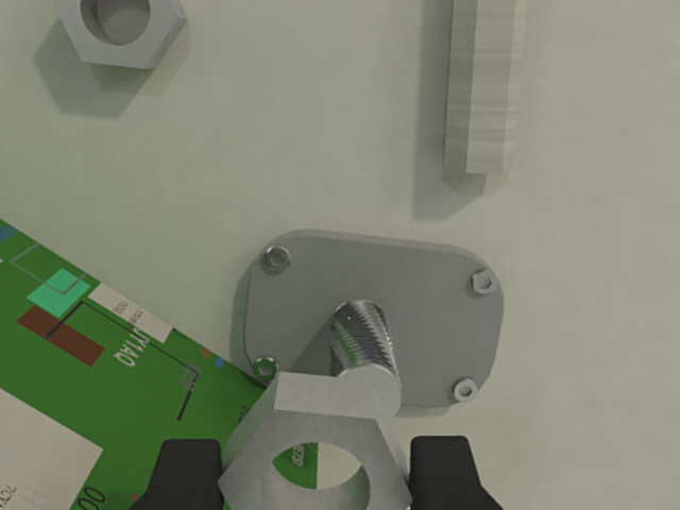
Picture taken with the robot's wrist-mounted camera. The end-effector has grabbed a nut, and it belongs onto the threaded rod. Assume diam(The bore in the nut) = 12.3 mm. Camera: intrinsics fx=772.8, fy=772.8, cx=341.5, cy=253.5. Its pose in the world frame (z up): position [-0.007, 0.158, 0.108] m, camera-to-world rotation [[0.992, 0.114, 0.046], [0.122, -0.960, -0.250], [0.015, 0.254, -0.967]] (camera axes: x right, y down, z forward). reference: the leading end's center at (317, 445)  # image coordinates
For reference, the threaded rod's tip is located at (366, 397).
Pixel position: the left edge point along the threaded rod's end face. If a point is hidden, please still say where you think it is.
(330, 398)
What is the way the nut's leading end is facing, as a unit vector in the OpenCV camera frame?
[-0.01, -0.27, 0.96]
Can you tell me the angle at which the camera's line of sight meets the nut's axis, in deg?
29.3 degrees
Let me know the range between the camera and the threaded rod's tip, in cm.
12.7 cm
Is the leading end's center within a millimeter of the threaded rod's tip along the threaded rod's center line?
No
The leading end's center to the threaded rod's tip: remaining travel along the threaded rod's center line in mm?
27.3 mm
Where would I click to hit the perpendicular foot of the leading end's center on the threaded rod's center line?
(376, 490)
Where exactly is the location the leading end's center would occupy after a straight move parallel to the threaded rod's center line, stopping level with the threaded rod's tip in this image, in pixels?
(320, 361)
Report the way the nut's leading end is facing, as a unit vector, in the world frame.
[0.00, 0.01, -1.00]
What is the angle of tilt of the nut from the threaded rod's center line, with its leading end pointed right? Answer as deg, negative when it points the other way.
0.2
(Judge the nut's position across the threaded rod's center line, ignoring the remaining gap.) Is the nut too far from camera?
No
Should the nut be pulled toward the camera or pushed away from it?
pushed
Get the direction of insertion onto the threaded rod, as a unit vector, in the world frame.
[0.00, 0.00, -1.00]
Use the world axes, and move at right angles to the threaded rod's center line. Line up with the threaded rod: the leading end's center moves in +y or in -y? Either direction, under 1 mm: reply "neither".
-y
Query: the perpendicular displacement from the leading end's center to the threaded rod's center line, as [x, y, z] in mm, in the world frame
[8.2, -5.4, 0.0]
